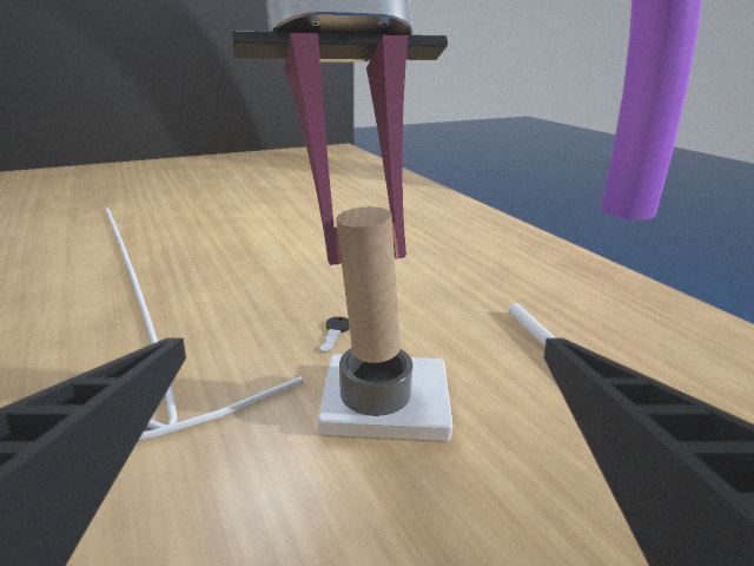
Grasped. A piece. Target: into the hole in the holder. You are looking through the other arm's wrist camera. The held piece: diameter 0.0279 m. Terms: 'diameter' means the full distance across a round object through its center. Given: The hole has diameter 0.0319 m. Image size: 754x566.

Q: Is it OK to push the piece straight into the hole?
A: Not yet. Tilt the piece's back end 6° right, pivoting on its tip. Then slide it straight in.
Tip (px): (376, 347)
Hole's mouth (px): (376, 362)
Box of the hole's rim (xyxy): [349, 347, 403, 379]
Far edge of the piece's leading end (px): (376, 334)
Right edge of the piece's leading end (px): (400, 346)
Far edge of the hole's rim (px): (376, 347)
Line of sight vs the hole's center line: 54°
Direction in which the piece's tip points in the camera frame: [0.08, 0.88, 0.47]
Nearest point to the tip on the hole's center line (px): (376, 346)
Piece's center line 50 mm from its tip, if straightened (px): (378, 269)
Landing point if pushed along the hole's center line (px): (375, 363)
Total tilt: 6°
